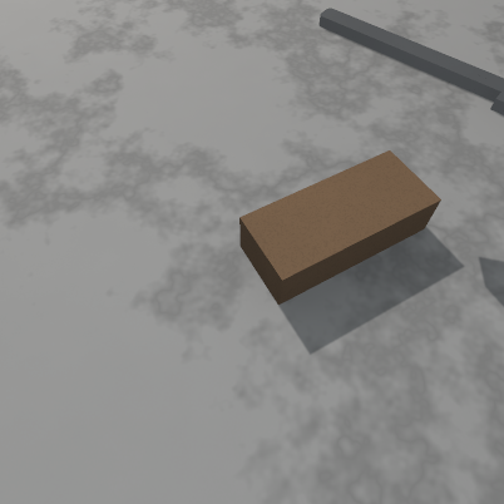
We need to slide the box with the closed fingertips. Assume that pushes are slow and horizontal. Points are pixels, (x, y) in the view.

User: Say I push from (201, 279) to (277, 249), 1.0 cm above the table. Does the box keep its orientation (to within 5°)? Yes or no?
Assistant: Yes
